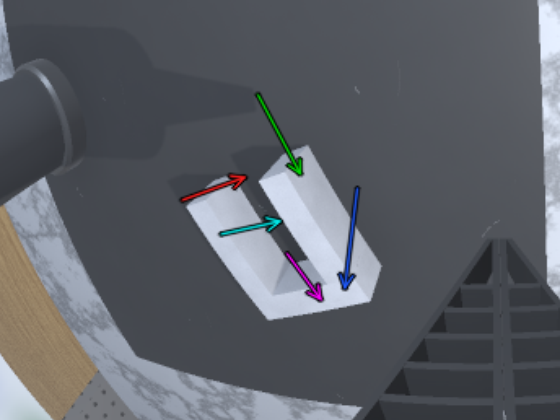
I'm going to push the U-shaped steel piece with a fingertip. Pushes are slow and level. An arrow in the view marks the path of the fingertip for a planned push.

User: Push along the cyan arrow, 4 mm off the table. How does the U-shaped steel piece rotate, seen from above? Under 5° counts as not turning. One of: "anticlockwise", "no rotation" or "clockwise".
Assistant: clockwise
